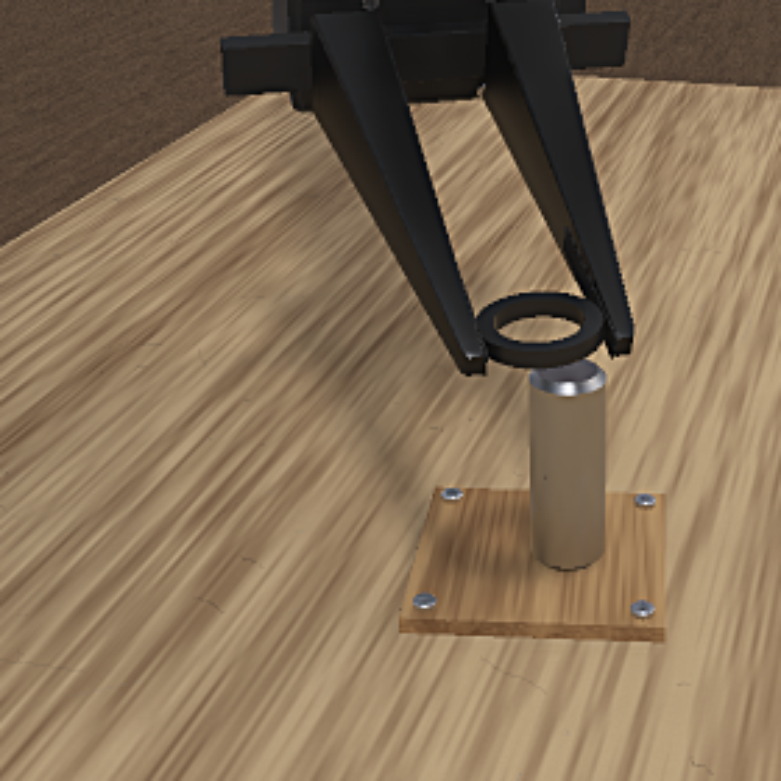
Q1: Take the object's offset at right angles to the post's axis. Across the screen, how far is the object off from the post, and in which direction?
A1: 6.4 mm to the left

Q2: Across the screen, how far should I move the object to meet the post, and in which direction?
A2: 6.4 mm to the right

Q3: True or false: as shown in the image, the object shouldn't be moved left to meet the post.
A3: True

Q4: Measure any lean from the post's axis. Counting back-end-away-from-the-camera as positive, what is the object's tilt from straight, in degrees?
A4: -4 degrees

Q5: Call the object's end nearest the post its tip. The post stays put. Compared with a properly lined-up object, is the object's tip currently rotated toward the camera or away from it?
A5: The tip is rotated 4° away from the camera.

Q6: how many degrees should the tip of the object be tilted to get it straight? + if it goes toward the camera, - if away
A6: +4°

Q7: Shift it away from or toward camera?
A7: Away

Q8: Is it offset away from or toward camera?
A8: Toward
